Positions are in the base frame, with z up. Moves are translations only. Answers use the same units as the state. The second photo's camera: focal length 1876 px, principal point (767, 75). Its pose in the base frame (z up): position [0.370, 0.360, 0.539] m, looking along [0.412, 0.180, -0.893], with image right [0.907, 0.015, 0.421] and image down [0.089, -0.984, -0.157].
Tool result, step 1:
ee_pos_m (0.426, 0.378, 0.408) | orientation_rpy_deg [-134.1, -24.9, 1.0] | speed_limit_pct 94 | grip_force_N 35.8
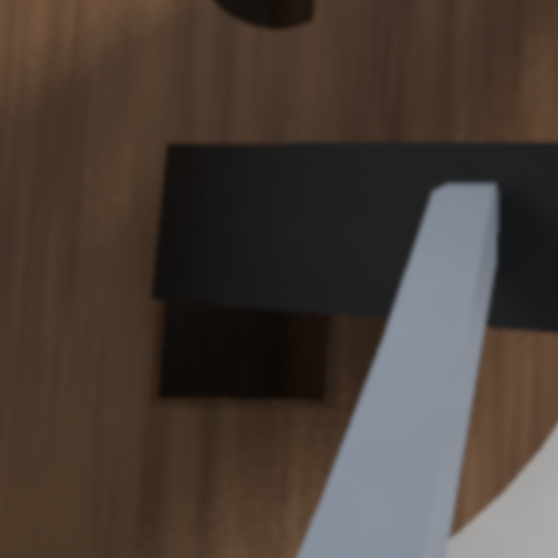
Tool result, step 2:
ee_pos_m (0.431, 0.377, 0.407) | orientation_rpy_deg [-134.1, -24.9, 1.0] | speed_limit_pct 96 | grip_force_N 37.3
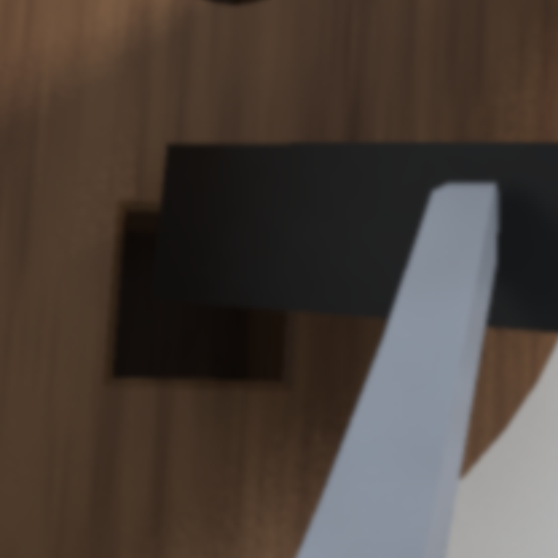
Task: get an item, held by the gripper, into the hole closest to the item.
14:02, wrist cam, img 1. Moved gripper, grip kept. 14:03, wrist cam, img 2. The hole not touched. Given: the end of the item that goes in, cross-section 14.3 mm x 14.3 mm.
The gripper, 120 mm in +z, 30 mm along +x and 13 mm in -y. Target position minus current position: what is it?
(0.030, -0.013, 0.120)
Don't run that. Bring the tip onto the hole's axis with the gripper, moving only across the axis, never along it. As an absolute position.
(0.431, 0.371, 0.407)
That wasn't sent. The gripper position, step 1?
(0.426, 0.378, 0.408)
